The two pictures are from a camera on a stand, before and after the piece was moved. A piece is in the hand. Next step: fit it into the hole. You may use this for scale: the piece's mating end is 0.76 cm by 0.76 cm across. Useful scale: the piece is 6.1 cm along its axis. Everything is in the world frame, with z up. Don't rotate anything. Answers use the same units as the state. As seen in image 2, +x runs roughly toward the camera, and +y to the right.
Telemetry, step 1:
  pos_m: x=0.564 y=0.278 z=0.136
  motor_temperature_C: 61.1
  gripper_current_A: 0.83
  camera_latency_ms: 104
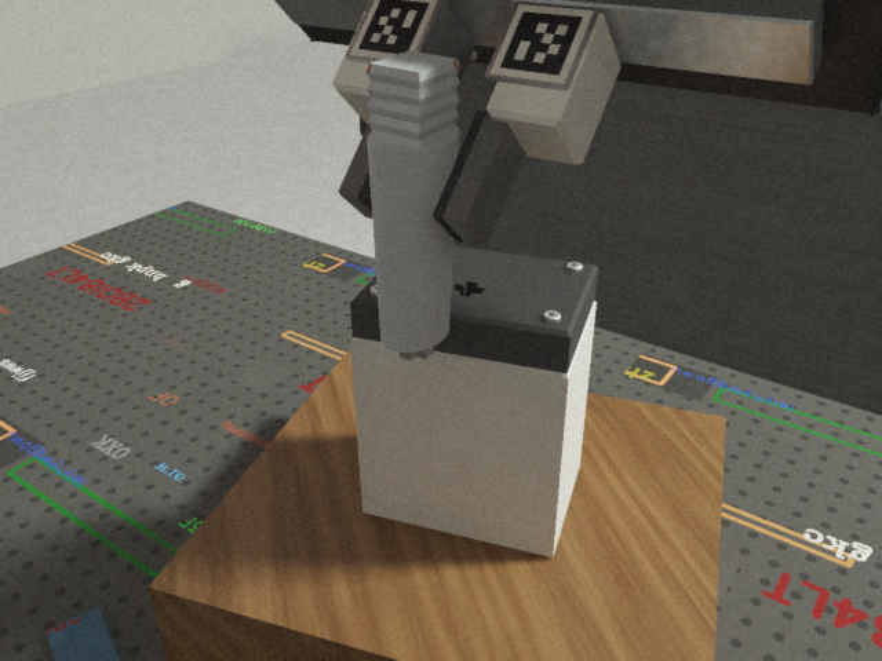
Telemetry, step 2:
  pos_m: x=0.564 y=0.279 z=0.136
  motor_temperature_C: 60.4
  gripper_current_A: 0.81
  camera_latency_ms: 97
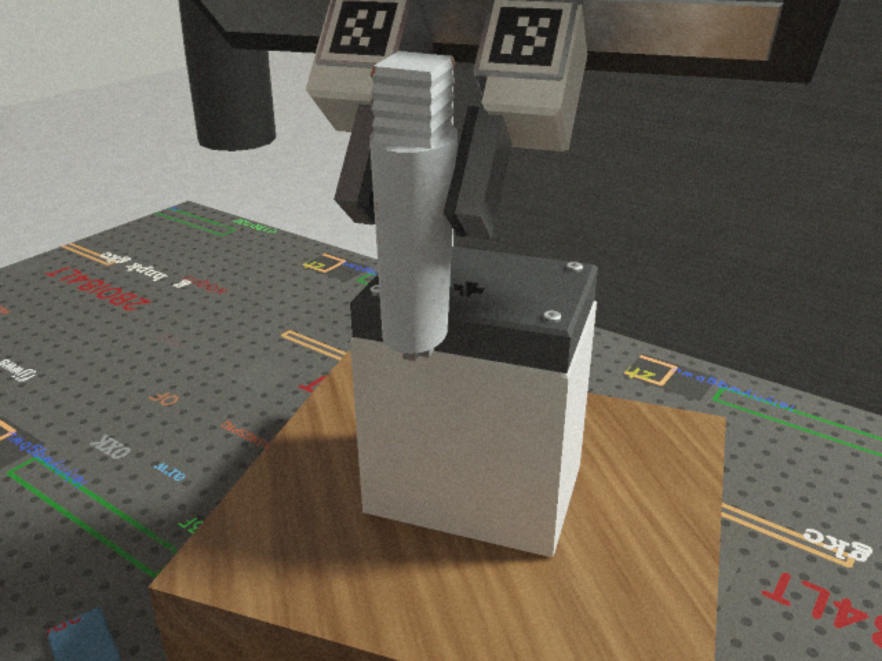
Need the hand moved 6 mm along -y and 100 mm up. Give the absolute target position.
x=0.564 y=0.273 z=0.236

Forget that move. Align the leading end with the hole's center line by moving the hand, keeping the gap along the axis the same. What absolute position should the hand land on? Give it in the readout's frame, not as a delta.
x=0.531 y=0.291 z=0.136
